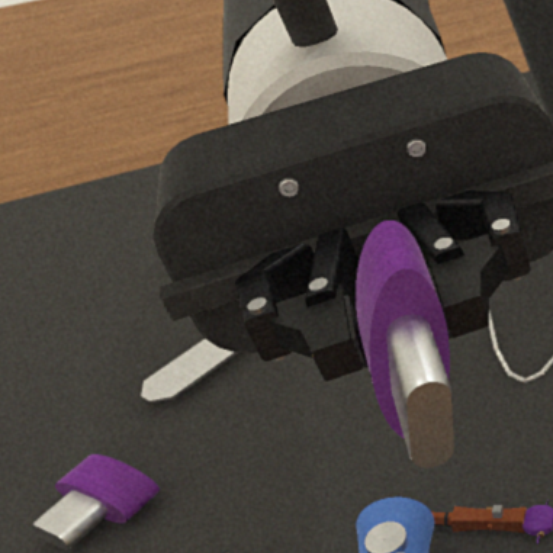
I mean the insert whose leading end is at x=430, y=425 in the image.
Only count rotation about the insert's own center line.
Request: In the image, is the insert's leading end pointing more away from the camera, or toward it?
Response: Toward
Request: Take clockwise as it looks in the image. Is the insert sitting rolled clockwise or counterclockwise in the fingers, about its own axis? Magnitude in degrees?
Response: Clockwise, 12°
